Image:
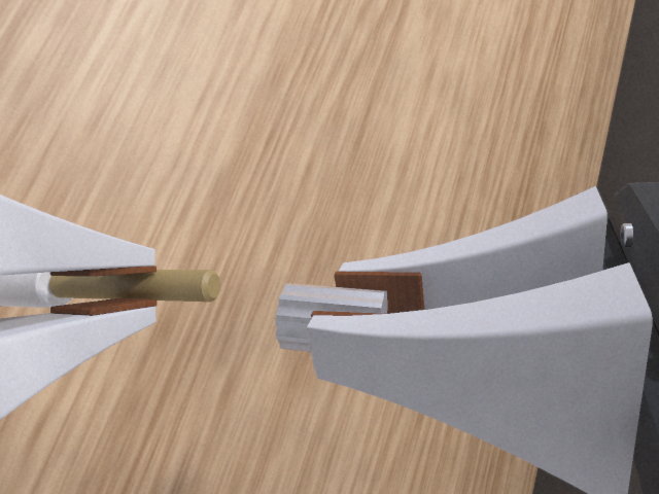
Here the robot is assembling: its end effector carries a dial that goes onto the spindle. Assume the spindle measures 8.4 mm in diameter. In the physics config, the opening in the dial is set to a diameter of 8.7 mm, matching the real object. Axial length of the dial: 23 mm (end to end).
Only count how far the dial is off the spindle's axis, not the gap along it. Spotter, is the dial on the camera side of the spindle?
Yes
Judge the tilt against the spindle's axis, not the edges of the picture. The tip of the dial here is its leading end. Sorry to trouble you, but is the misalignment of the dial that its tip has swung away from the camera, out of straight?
No
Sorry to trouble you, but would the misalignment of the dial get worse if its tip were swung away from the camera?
No
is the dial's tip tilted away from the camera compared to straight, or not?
no
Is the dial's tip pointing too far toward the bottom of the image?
No
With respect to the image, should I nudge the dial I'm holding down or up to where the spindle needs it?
up
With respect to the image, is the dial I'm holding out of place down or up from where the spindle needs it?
down
